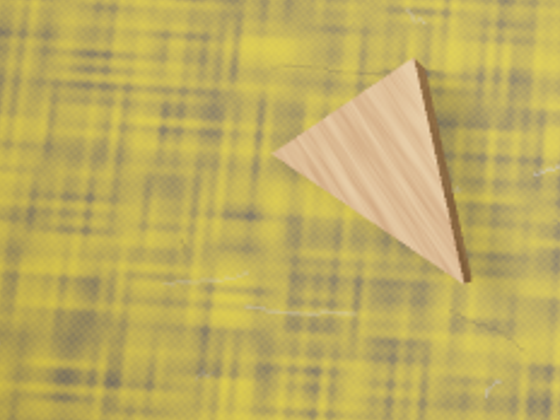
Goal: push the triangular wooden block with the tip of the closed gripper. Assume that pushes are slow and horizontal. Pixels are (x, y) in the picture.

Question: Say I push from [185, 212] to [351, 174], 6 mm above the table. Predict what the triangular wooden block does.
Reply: It slides, and turns clockwise by about 15° (seen from above).
